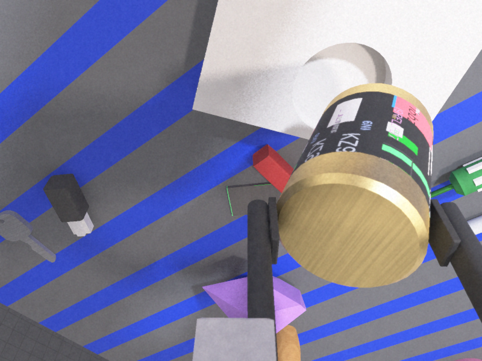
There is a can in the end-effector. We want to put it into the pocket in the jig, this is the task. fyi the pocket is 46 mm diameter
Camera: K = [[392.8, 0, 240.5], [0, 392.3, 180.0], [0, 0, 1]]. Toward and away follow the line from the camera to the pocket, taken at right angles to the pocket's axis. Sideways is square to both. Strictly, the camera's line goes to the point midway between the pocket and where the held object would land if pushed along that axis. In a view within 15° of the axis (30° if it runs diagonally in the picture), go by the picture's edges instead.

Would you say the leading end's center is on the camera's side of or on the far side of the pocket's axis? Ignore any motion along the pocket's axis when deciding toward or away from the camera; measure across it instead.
Far side

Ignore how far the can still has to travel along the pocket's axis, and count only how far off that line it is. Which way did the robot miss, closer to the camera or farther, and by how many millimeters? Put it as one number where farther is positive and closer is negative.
+5.2 mm

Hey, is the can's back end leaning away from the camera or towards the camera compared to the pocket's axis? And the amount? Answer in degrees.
Towards, 12°

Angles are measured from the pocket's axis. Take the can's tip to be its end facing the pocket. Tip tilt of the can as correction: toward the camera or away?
As correction, the tip should be tilted 12° toward the camera.

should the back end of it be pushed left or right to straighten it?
right

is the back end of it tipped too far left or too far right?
left
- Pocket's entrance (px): [341, 91]
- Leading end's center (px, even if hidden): [373, 132]
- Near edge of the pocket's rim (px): [322, 49]
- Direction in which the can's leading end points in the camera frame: [0.38, -0.57, 0.73]
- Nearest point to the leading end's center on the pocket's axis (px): [357, 128]
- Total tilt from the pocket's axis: 22°
